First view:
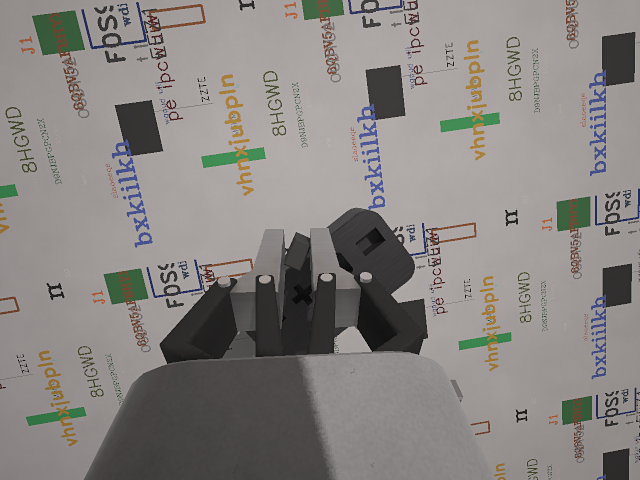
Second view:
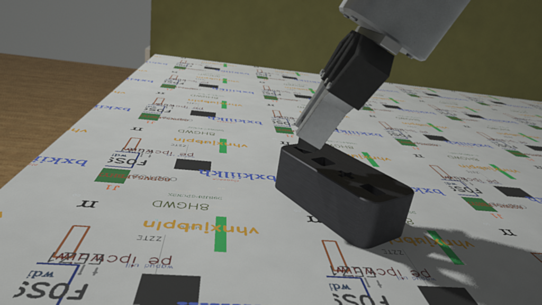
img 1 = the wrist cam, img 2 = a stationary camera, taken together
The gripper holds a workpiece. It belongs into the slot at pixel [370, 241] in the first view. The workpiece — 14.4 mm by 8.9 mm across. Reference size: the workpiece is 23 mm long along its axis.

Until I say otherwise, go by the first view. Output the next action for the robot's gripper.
Twist the workpiece 27 deg clockwise, as seen from its tail end. Move the workpiece 45 mm to the right. Then guide it straight in.

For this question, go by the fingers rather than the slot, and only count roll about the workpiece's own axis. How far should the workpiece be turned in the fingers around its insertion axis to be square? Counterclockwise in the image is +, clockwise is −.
25°
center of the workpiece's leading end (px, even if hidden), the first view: [298, 246]
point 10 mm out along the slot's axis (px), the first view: [374, 244]
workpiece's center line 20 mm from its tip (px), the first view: [297, 253]
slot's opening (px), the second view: [302, 149]
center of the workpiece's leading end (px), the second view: [307, 149]
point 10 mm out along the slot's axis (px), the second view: [304, 139]
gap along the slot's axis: 18 mm
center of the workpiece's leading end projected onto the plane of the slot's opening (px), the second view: [303, 169]
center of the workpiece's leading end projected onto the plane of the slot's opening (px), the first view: [298, 241]
